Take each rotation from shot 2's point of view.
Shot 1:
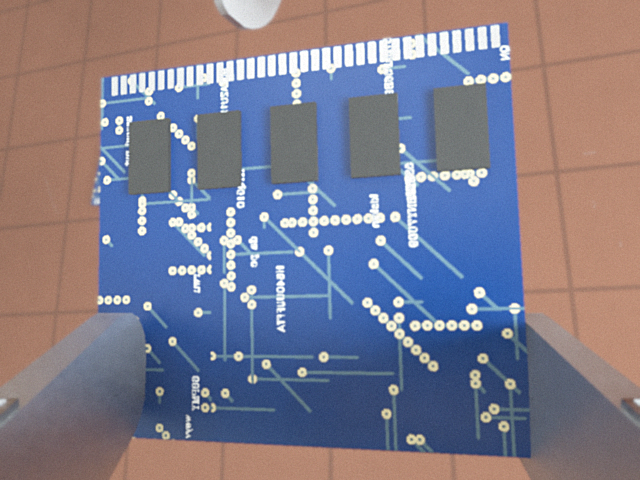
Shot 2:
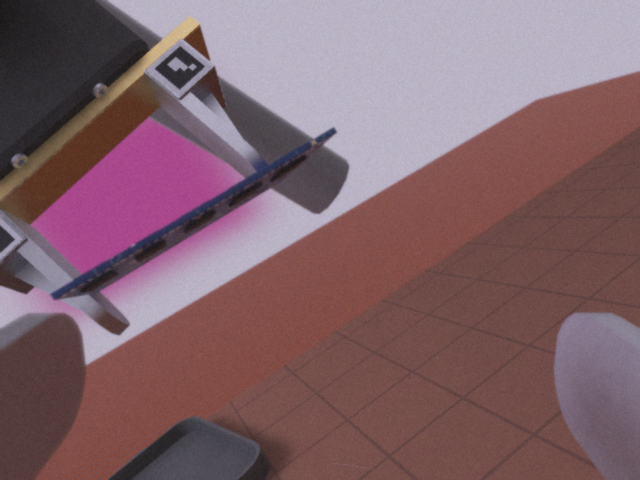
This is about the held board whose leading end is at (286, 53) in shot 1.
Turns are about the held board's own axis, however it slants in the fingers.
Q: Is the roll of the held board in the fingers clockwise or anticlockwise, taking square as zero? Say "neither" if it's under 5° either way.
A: clockwise
